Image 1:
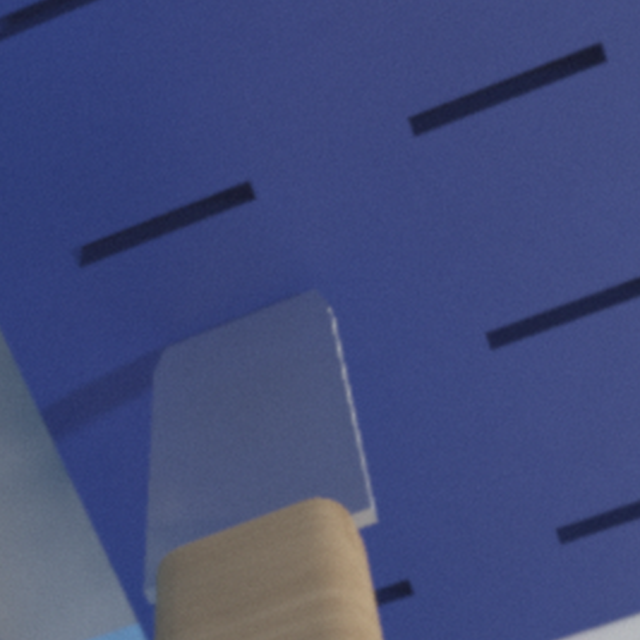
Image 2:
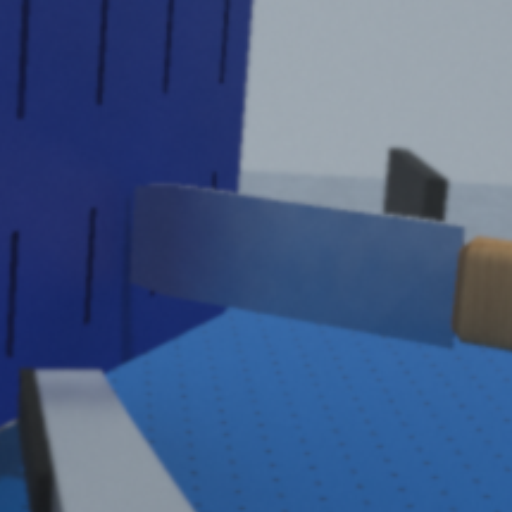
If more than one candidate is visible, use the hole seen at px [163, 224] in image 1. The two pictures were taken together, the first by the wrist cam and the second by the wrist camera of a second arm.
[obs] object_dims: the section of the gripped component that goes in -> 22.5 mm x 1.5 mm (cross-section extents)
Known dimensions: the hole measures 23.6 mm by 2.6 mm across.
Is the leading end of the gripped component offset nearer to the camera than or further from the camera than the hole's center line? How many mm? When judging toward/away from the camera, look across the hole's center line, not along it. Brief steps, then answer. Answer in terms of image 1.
Image 1: leading end at x=240, y=321, hole at x=163, y=224
Image 2: leading end at x=133, y=234, hole at x=89, y=266
Let g be the gap along the axis, d the offset away from image 1's camera, and s the offset to the right in image 1
s ≈ 9.3 mm
In image 1 it looks 11.5 mm out along the axis: 0.29 g + 0.95 d - 0.07 s = 11.5
In image 2 it looks 7.5 mm out along the axis: 0.89 g + 0.45 d + 0.04 s = 7.5
Solving: g = 1.8 mm, d = 12.2 mm
Answer: 12.2 mm further
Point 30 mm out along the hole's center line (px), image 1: x=159, y=306
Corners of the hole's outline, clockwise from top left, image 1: x=70, y=250, x=249, y=179, x=257, y=199, x=78, y=268
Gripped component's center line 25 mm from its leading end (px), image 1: x=246, y=397
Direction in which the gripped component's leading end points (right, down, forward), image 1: [0.05, -0.42, 0.91]
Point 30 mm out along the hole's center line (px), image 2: x=234, y=293
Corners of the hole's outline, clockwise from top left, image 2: x=90, y=208, x=96, y=206, x=89, y=323, x=83, y=326
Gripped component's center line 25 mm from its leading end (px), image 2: x=250, y=253
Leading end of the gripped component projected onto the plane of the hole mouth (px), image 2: x=125, y=232
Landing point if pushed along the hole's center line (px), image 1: x=240, y=316
